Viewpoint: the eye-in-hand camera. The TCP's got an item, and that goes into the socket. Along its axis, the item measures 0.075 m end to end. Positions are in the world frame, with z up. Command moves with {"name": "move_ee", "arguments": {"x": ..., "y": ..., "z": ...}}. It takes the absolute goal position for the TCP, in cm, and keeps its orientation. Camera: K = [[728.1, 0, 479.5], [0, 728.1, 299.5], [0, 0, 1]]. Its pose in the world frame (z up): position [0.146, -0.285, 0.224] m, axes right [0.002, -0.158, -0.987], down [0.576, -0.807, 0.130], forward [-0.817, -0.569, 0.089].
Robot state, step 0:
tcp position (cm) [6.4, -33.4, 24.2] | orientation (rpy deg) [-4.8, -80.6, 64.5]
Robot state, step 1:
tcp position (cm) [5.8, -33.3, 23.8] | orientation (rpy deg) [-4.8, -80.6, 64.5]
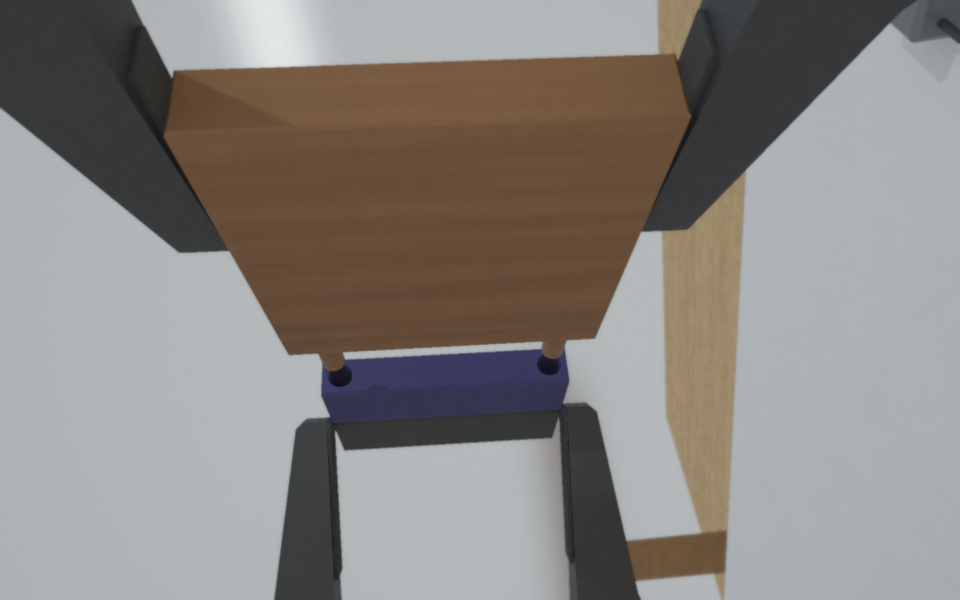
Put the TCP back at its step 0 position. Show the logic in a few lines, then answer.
Now at [5.8, -33.3, 23.8]
Move by [0.6, -0.1, 0.4]
x: 5.8 + 0.6 = 6.4
y: -33.3 - 0.1 = -33.4
z: 23.8 + 0.4 = 24.2
Answer: {"name": "move_ee", "arguments": {"x": 6.4, "y": -33.4, "z": 24.2}}
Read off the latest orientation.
[-4.8, -80.6, 64.5]
